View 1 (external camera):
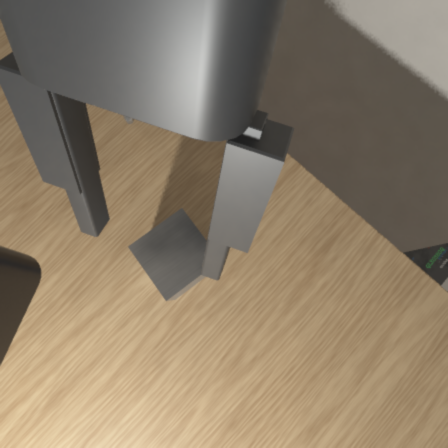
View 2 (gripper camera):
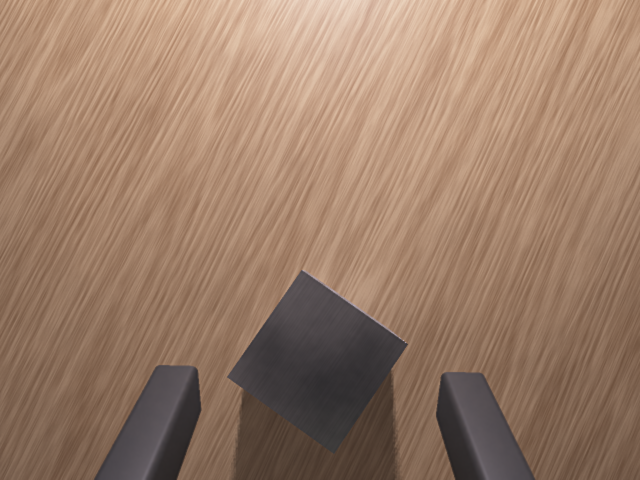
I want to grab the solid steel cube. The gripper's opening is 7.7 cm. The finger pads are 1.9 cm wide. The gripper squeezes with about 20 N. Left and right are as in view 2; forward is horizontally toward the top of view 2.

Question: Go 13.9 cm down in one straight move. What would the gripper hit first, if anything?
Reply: The solid steel cube
